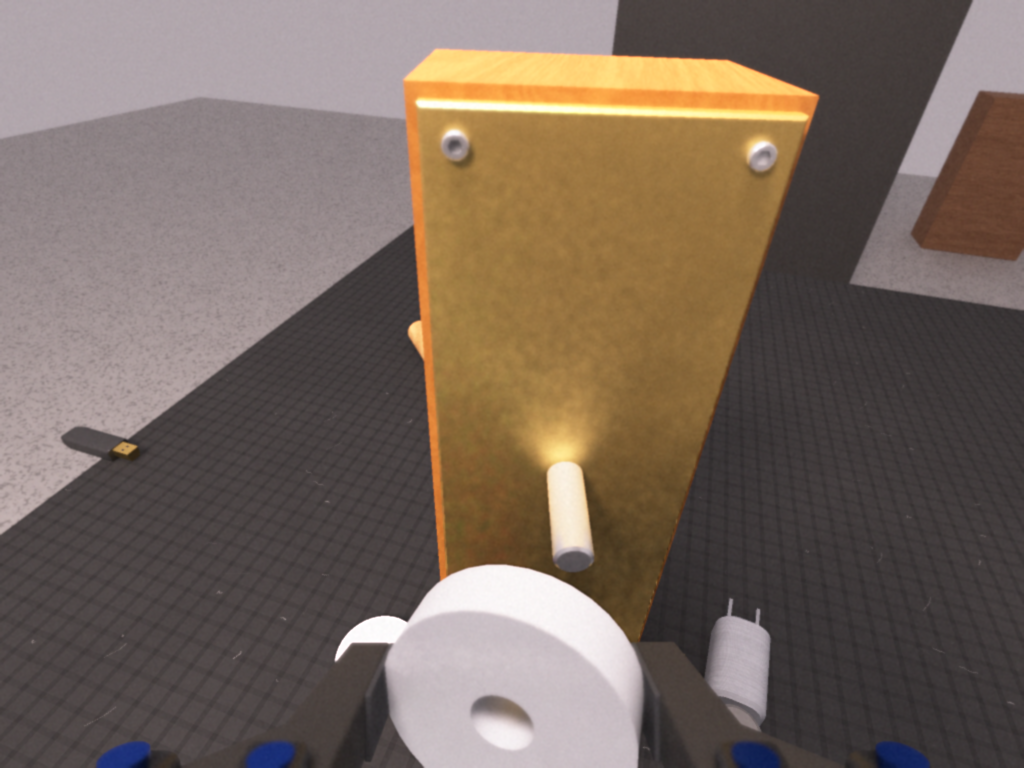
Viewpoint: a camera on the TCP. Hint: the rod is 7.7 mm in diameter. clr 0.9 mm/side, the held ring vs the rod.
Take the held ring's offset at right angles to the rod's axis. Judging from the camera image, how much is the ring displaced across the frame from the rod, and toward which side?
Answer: 10 mm toward the left

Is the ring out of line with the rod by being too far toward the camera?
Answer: Yes

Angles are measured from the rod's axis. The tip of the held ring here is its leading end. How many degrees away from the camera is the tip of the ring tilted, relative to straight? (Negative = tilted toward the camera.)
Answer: 19°

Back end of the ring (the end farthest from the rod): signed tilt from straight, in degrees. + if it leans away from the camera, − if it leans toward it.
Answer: -19°

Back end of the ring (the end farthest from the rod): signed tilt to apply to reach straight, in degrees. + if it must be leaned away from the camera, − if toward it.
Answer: 19°

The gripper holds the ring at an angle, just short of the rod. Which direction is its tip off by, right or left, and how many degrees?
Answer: Right, 16 degrees

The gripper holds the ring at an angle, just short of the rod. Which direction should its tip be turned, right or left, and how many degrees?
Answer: Left, 16 degrees

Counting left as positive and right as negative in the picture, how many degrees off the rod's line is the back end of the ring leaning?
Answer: 16°
